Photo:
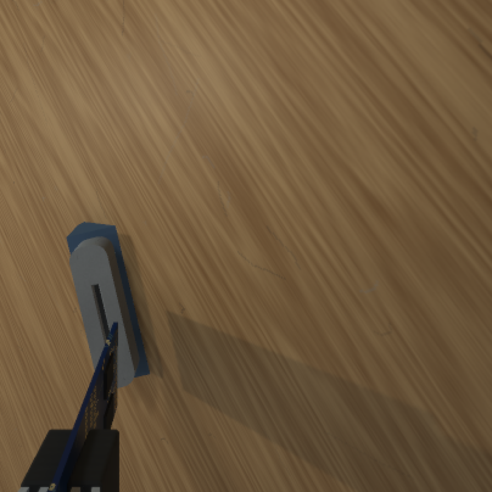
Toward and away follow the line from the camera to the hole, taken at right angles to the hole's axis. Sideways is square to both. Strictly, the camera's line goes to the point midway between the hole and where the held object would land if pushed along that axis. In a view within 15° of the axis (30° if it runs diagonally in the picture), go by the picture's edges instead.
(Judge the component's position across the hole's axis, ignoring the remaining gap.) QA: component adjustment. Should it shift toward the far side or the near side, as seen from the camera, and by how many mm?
Near side, 5.5 mm

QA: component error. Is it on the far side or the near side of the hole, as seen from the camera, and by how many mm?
Far side, 5.5 mm

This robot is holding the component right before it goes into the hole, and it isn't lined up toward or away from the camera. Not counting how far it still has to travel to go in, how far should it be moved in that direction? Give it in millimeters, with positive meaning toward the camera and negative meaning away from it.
+5.5 mm

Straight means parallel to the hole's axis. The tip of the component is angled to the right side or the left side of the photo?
It is angled to the left side.

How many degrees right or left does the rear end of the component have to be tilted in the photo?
4° left.

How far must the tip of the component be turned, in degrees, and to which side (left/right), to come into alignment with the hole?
4 degrees, right

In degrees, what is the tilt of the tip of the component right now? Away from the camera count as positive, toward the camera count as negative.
+3°

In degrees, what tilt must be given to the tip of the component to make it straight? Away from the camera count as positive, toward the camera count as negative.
-3°

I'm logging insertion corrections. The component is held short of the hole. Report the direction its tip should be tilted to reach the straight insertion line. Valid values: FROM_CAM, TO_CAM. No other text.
TO_CAM

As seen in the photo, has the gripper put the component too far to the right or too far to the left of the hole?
It has put it too far to the right.

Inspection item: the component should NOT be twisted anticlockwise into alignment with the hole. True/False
False
